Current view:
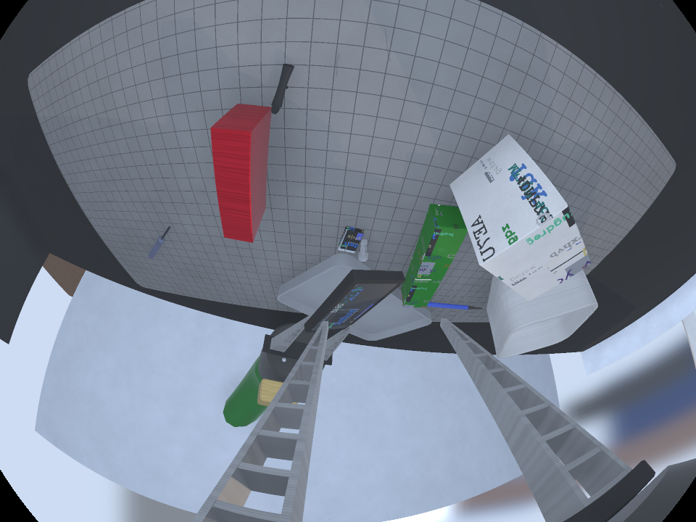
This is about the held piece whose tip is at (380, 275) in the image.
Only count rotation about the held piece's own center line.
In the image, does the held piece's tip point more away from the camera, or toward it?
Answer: toward
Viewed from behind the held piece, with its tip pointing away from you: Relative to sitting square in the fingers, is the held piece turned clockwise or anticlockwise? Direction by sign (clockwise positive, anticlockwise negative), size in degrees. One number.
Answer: 17
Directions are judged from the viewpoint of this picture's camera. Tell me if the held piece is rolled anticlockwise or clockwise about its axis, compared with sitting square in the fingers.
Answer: anticlockwise
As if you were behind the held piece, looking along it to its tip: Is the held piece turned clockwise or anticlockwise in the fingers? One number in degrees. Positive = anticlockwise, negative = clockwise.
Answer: -17
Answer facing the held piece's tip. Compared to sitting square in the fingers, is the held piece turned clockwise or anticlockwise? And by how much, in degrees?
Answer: anticlockwise, 17°
